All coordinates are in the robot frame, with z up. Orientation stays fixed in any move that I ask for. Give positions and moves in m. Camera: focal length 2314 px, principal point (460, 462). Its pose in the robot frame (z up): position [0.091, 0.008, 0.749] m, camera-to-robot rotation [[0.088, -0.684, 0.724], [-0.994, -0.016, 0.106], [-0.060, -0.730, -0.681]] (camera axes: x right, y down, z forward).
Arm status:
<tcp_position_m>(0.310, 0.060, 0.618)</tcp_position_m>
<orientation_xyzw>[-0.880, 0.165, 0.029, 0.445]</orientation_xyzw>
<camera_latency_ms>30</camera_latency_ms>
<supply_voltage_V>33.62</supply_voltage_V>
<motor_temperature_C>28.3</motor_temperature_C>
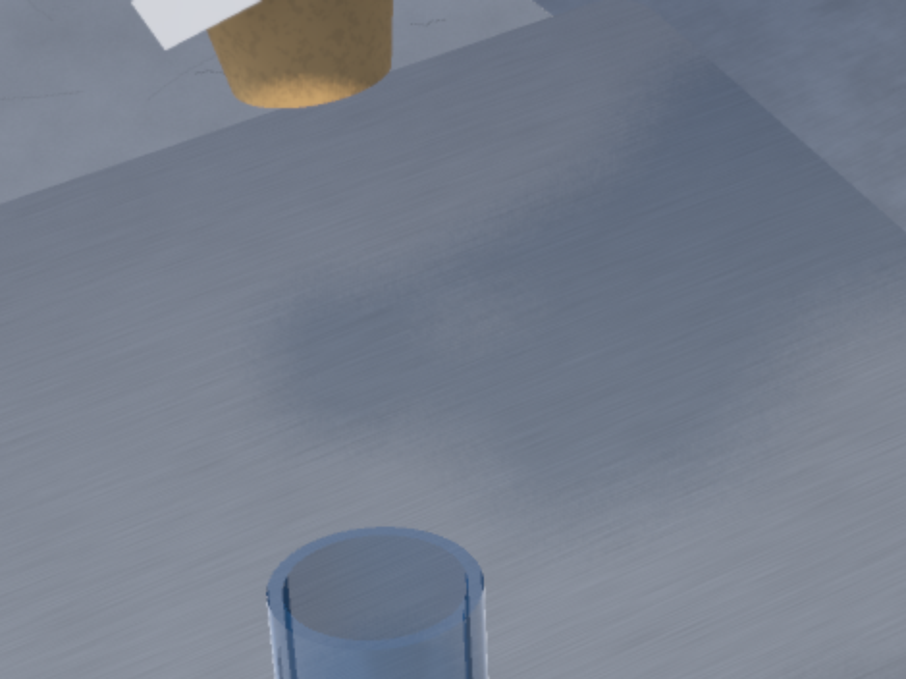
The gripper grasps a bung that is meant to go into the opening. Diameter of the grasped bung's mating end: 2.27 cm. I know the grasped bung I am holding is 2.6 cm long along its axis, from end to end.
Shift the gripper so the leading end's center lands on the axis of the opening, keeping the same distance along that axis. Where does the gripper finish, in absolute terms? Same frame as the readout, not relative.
(0.311, 0.057, 0.618)
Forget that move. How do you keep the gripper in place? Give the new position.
(0.310, 0.060, 0.618)
